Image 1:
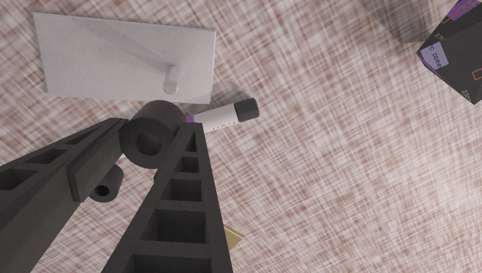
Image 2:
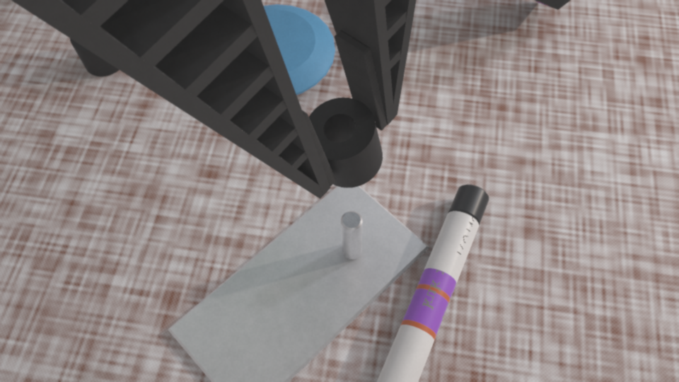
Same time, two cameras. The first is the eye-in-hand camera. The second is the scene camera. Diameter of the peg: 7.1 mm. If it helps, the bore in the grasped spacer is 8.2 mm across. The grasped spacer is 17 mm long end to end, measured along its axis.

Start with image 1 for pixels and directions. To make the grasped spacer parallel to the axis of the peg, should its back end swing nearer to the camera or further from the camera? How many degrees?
further, 0.7°
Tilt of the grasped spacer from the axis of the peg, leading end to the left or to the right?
right
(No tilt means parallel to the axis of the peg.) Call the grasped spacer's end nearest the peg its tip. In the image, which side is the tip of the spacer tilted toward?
Right
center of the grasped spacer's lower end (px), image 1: [162, 123]
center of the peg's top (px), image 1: [170, 88]
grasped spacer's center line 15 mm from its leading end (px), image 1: [149, 141]
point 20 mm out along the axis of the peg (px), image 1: [166, 104]
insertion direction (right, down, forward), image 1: [-0.13, -0.48, 0.87]
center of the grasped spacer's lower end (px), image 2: [350, 158]
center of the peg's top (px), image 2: [351, 219]
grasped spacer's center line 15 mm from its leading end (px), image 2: [340, 131]
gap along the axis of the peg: 37 mm
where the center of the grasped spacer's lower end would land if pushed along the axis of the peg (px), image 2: [351, 219]
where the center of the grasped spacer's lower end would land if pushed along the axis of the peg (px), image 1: [170, 87]
